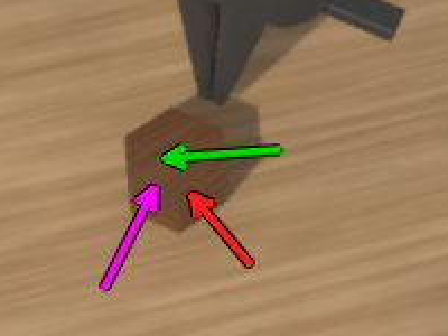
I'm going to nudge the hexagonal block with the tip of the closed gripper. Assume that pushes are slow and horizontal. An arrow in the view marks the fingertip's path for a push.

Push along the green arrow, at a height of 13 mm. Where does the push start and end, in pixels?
From (278, 149) to (165, 158)

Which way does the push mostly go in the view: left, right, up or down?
left

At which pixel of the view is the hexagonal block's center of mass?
(175, 171)

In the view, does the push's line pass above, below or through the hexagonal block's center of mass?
Above it

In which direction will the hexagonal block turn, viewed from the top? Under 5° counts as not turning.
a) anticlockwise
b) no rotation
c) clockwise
a
